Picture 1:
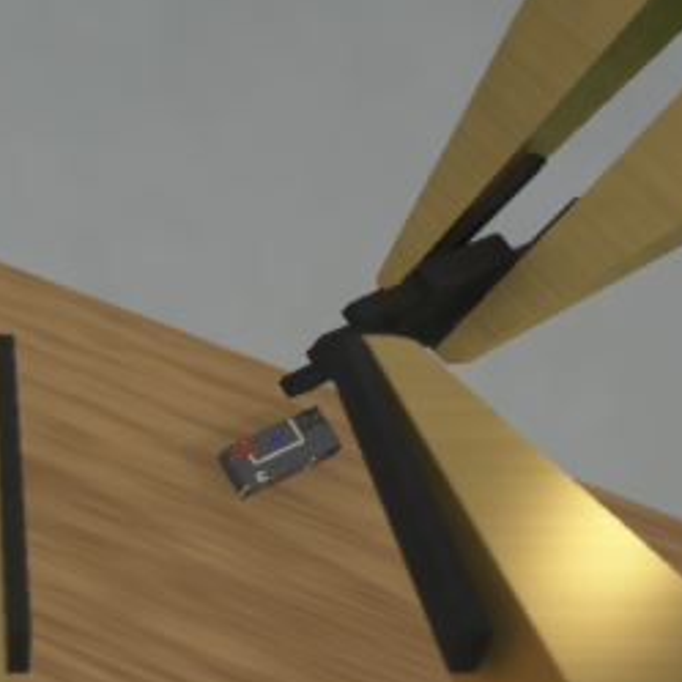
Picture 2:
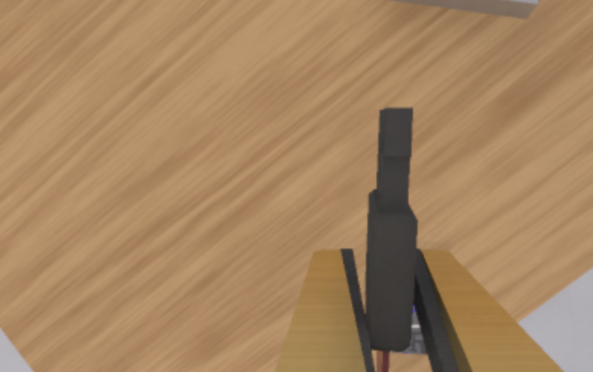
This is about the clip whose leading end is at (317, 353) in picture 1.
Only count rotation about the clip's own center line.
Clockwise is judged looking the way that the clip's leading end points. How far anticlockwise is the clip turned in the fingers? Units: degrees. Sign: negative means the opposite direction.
9

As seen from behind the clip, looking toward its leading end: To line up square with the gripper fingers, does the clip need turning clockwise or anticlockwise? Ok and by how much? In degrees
clockwise, 9°

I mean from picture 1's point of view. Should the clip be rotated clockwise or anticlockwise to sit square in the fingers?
anticlockwise

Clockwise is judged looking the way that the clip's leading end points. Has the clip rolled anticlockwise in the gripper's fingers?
yes
